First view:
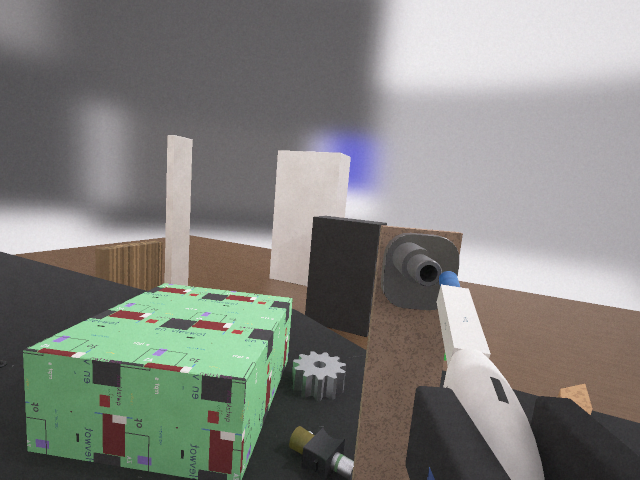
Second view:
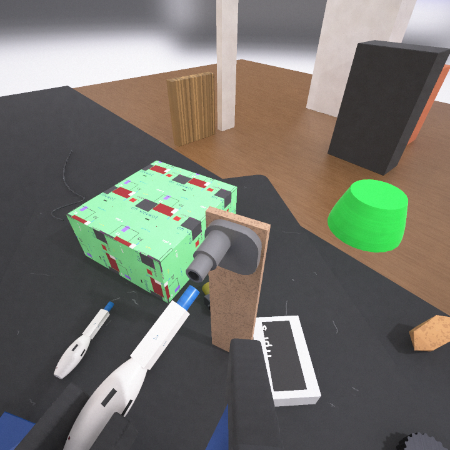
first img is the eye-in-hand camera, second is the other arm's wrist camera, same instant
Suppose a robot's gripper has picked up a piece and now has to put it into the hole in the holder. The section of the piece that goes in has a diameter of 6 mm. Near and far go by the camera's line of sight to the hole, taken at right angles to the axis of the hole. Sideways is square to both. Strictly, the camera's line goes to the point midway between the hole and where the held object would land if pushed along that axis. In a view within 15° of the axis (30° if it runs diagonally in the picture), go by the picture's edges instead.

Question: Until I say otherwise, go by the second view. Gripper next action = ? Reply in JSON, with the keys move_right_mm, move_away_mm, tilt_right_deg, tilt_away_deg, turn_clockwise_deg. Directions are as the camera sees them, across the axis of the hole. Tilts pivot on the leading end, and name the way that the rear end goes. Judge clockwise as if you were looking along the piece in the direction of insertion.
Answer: {"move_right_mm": -3.9, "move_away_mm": 2.2, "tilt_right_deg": 2, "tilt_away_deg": -21, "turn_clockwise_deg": 0}
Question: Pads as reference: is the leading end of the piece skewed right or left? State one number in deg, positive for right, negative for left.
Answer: 10
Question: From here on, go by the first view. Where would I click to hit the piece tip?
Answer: (448, 278)
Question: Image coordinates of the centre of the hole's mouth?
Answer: (428, 273)
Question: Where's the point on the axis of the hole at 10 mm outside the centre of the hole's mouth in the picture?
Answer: (438, 280)
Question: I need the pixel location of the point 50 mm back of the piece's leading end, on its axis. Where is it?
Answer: (479, 406)
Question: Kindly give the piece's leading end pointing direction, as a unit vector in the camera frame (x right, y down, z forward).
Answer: [0.21, -0.43, 0.88]
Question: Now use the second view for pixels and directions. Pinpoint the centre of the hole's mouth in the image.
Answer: (193, 276)
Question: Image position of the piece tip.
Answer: (194, 288)
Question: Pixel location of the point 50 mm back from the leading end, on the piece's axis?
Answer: (118, 391)
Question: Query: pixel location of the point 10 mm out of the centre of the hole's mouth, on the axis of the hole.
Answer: (182, 291)
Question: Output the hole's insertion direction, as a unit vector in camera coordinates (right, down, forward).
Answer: [0.44, -0.59, 0.68]
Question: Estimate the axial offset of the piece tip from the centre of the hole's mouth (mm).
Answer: 6.6 mm
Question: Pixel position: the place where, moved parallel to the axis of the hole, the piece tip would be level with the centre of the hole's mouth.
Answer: (201, 278)
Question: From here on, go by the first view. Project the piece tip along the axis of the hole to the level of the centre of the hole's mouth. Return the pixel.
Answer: (441, 273)
